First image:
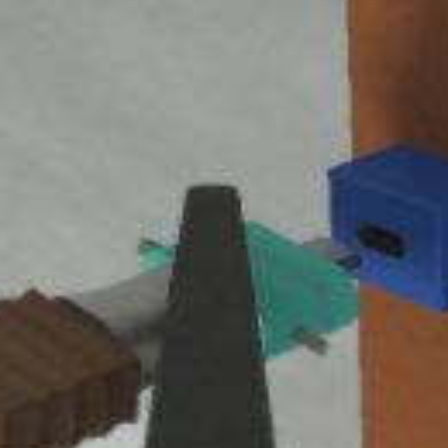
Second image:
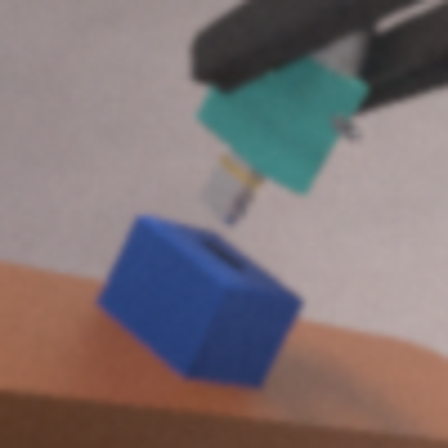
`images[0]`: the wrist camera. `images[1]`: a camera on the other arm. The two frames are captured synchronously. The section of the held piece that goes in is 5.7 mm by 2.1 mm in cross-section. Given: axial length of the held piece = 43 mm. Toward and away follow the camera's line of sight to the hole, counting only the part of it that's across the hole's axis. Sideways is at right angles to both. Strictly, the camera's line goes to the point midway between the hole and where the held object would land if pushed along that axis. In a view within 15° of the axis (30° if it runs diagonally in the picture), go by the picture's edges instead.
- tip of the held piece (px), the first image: (340, 253)
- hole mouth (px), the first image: (380, 240)
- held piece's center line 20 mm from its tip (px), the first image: (170, 319)
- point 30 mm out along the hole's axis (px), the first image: (111, 352)
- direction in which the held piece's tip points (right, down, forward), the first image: [0.74, -0.16, 0.66]
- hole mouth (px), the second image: (222, 255)
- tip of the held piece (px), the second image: (217, 213)
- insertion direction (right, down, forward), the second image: [-0.46, 0.86, 0.23]
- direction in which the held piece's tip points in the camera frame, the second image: [-0.51, 0.83, 0.22]
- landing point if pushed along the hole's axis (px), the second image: (202, 243)
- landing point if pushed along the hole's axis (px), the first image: (364, 243)
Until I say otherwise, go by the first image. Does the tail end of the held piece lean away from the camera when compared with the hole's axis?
no
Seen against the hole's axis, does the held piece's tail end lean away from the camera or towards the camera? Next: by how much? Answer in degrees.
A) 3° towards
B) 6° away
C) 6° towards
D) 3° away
A
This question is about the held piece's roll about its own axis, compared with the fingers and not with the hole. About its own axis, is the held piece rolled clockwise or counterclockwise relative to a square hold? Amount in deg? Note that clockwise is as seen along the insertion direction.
0°
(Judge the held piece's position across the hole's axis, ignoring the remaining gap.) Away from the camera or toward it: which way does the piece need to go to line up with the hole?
toward
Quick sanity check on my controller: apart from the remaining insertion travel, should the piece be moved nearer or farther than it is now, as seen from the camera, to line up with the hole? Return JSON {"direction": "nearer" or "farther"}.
{"direction": "nearer"}
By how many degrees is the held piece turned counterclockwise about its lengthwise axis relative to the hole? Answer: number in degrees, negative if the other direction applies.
-7
